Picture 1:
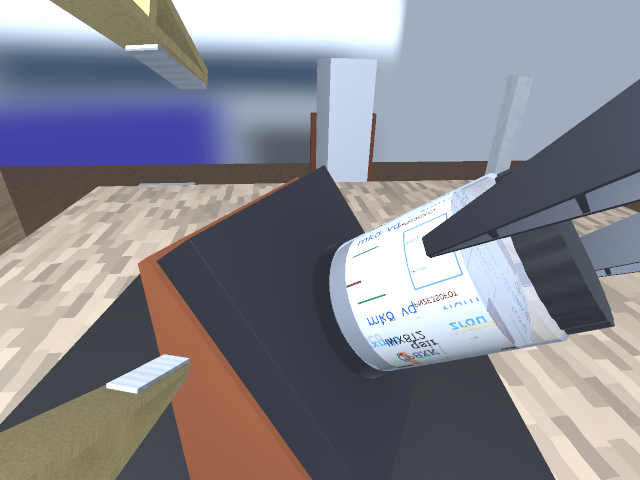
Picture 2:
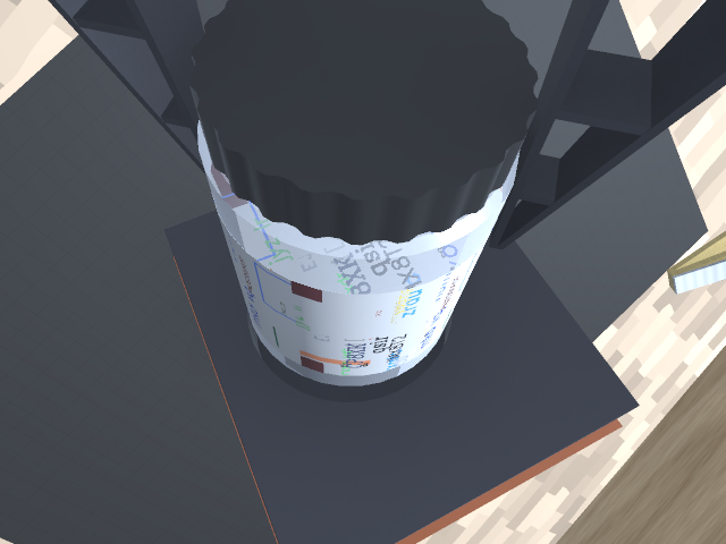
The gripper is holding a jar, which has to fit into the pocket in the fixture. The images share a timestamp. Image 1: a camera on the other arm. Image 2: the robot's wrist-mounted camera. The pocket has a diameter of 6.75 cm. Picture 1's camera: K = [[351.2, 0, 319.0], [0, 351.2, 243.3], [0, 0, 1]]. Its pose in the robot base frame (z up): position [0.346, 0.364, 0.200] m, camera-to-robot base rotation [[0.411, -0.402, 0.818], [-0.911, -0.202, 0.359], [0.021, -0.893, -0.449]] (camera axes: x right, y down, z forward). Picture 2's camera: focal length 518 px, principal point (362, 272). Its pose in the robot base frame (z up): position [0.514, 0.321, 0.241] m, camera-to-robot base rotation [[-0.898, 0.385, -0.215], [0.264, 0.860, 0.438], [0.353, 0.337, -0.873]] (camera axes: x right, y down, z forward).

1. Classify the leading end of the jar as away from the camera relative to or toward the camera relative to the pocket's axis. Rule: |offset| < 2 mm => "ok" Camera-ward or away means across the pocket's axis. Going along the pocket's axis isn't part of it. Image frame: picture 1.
ok
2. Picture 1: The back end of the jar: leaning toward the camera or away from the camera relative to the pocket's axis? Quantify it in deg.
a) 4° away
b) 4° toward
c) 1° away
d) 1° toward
b
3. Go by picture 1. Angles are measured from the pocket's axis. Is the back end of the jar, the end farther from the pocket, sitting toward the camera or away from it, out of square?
Toward the camera
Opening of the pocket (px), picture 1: (359, 306)
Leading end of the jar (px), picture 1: (371, 302)
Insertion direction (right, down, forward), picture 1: [-0.75, 0.37, 0.56]
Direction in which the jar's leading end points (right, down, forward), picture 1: [-0.71, 0.36, 0.60]
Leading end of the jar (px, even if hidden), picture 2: (349, 290)
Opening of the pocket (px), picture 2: (349, 300)
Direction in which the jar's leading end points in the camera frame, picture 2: [-0.06, 0.50, 0.87]
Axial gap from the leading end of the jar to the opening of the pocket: 7 mm
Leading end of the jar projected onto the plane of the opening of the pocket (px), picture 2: (350, 300)
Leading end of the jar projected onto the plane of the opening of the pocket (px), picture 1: (359, 306)
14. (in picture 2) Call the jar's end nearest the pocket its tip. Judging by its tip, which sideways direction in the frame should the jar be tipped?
Right
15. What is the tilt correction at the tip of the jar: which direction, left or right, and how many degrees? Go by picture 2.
Right, 4°
